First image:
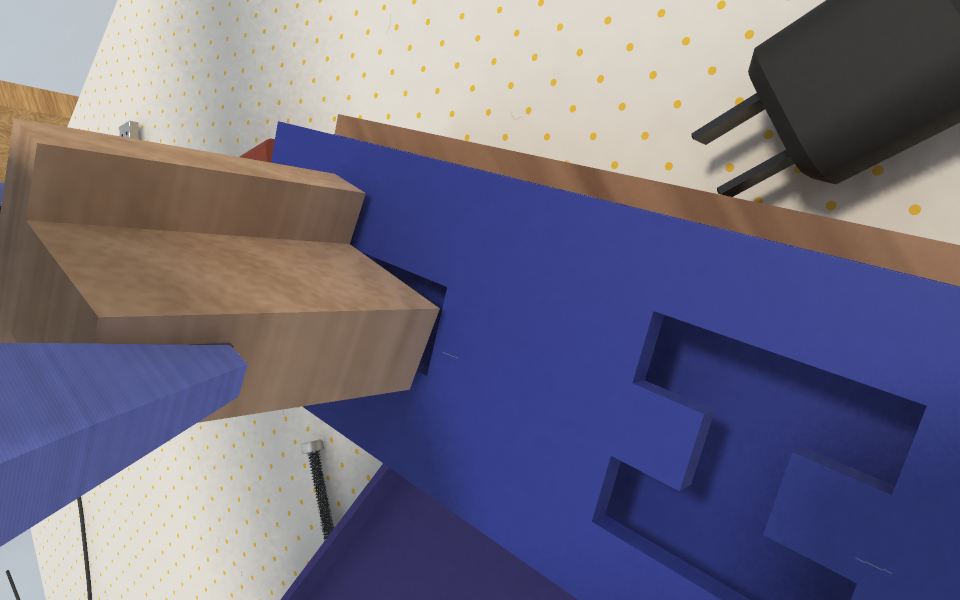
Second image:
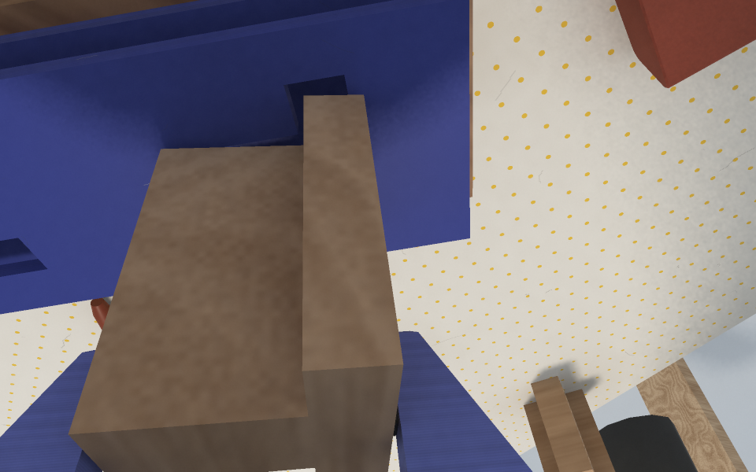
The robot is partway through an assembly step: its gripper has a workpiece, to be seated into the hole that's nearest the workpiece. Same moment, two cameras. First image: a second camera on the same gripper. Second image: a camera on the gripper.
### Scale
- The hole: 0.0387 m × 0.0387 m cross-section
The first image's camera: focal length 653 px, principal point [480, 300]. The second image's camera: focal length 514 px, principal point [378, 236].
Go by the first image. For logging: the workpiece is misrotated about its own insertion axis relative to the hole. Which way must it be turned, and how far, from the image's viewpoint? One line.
counterclockwise 10 degrees
